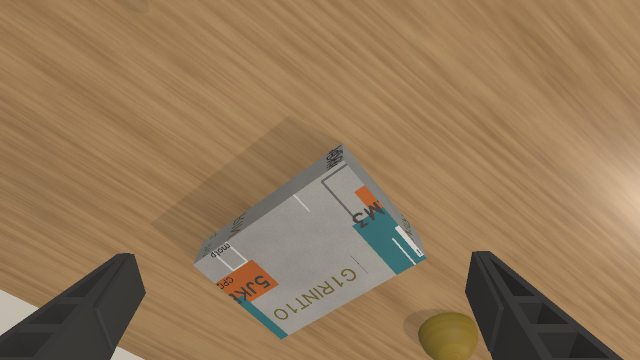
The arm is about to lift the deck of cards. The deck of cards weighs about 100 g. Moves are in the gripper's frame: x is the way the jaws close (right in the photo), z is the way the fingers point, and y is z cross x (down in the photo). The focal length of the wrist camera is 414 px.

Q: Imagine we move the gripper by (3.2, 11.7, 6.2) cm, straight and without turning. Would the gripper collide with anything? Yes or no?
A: No

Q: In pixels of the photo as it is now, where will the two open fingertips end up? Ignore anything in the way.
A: (288, 358) and (463, 358)
